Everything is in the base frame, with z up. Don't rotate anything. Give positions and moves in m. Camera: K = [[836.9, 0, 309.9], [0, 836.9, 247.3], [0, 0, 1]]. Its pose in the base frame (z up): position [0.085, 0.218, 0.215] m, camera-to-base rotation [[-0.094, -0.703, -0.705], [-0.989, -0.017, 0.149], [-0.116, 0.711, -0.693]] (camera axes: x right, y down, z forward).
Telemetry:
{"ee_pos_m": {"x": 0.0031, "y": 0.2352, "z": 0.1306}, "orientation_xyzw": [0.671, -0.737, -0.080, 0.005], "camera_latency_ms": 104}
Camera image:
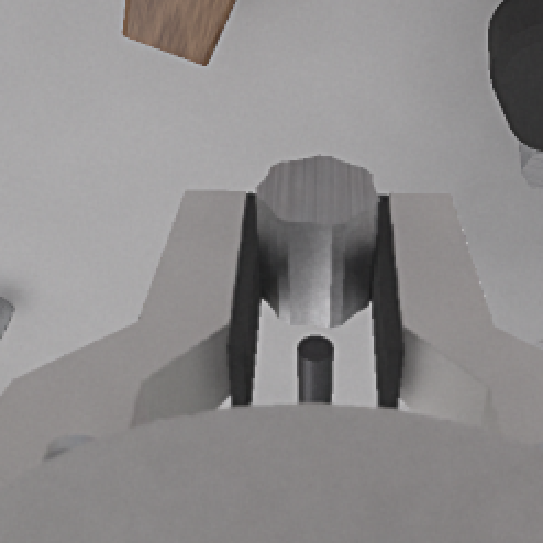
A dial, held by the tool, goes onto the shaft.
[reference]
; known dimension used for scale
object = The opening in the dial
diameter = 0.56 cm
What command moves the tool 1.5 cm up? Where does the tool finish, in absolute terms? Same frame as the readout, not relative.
{"x": 0.0031, "y": 0.2352, "z": 0.1456}
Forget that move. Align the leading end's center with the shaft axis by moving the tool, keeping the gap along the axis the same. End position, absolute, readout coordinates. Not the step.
{"x": 0.0031, "y": 0.2352, "z": 0.1306}
